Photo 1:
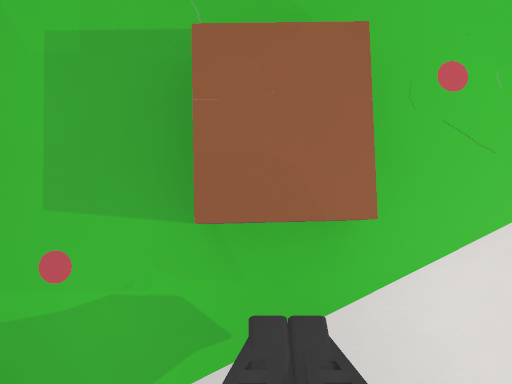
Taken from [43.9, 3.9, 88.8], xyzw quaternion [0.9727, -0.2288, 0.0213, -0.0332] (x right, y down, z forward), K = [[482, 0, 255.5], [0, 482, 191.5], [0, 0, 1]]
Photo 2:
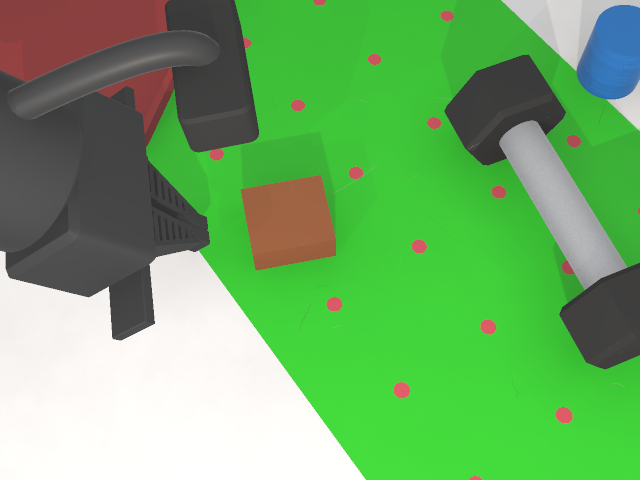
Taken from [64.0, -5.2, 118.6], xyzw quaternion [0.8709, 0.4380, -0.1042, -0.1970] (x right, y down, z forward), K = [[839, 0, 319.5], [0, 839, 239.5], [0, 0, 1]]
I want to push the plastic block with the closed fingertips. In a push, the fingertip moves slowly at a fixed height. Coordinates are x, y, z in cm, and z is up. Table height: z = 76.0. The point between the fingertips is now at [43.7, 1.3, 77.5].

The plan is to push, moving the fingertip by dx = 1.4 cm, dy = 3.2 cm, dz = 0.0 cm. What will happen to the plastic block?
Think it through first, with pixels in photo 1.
The push goes from [286, 333] to [279, 183].
In photo 1, it goes mostly up.
The center of mass is at [280, 129].
The push's line passes through the center of mass.
Pushing up, through the center of mass, slides it with almost no turn.
Answer: It slides along with almost no turn.
